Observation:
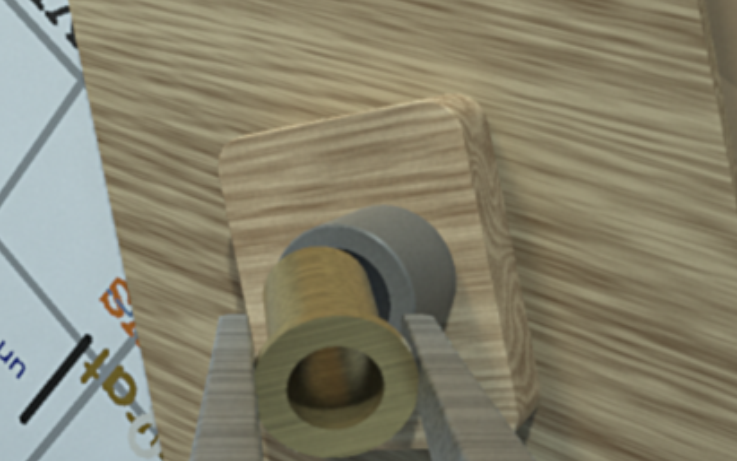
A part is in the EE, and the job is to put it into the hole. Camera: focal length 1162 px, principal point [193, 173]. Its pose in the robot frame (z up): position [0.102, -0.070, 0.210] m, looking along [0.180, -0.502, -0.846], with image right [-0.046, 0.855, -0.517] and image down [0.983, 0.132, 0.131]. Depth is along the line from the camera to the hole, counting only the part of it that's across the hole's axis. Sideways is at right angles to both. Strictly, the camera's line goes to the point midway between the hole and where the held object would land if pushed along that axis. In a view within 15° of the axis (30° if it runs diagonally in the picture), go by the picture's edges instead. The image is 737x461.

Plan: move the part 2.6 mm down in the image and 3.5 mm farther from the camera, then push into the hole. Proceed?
Not yet. Swing the part's back end 28° up in the image and 19° farther from the camera, pivoting on its tip. Then make that move, and guide it straight in.
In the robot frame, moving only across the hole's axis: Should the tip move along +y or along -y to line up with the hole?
-y
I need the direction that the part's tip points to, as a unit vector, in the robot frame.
[-0.22, -0.51, -0.83]
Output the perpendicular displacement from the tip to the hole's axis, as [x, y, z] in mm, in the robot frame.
[4.2, -1.3, 0.0]
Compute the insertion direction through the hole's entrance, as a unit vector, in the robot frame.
[0.00, 0.00, -1.00]
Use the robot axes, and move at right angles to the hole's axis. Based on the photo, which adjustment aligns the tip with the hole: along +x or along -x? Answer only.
+x
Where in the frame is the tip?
[316, 294]
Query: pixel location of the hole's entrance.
[340, 300]
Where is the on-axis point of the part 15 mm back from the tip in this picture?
[327, 346]
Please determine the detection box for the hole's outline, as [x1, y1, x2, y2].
[292, 248, 390, 352]
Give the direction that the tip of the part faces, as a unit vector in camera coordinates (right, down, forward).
[0.00, -0.39, 0.92]
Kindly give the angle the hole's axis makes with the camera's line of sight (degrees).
28
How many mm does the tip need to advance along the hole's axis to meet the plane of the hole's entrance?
12.5 mm
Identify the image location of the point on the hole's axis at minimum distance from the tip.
[306, 319]
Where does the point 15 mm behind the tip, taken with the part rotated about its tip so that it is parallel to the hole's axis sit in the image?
[270, 317]
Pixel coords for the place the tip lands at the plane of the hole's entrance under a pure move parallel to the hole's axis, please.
[349, 277]
